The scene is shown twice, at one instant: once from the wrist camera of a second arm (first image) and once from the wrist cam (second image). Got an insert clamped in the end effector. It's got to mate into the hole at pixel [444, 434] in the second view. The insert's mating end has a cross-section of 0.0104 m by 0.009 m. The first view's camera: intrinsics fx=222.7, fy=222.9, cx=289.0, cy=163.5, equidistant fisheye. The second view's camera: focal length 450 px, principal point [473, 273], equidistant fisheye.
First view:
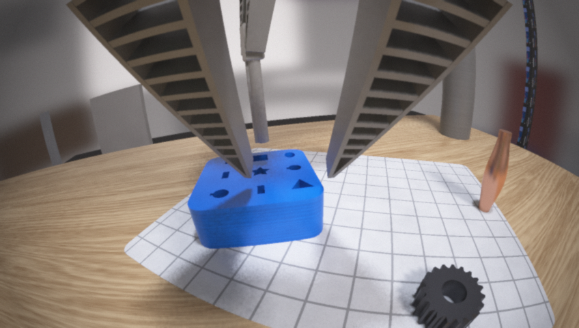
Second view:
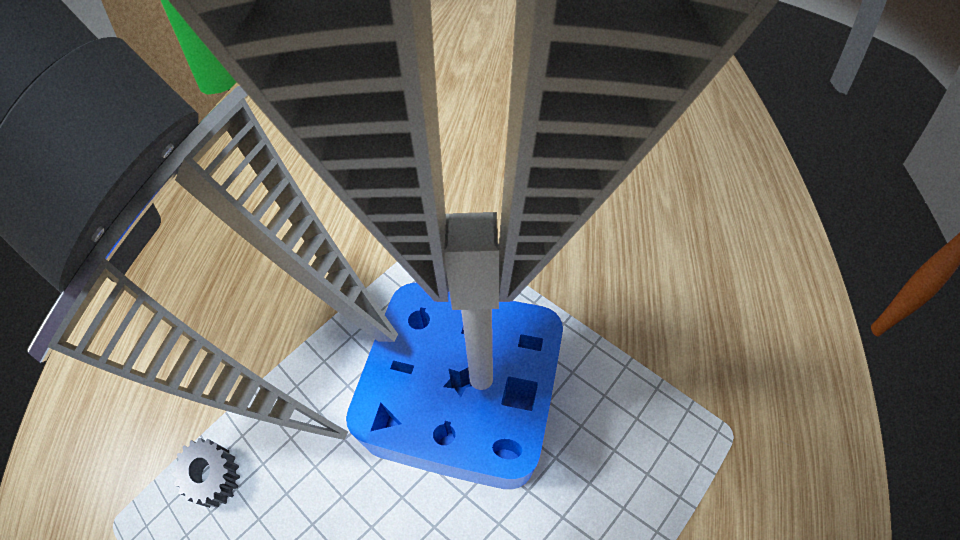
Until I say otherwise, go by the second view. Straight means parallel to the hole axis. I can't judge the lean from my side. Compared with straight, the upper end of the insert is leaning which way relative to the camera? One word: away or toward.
away

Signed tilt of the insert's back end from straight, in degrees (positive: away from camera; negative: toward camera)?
+2°

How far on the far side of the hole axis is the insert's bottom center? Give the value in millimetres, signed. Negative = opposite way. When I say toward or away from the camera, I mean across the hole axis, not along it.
14.5

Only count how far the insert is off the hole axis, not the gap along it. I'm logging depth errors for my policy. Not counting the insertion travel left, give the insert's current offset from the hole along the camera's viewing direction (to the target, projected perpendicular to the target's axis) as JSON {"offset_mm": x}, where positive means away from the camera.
{"offset_mm": 14.5}

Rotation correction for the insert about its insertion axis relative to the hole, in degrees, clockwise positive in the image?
+14

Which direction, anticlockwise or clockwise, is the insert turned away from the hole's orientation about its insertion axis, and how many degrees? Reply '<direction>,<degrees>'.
anticlockwise,14
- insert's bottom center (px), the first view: [263, 141]
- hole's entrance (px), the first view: [294, 167]
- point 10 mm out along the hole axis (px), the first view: [294, 154]
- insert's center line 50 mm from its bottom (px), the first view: [254, 72]
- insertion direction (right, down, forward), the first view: [0.06, 0.92, 0.40]
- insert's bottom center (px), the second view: [481, 379]
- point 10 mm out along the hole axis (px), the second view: [441, 428]
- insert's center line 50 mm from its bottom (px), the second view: [476, 309]
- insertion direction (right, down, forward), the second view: [0.03, 0.59, 0.81]
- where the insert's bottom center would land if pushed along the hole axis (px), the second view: [482, 395]
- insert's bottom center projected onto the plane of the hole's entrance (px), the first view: [265, 164]

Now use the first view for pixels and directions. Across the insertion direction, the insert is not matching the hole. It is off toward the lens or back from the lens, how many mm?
Back from the lens, 9.7 mm.
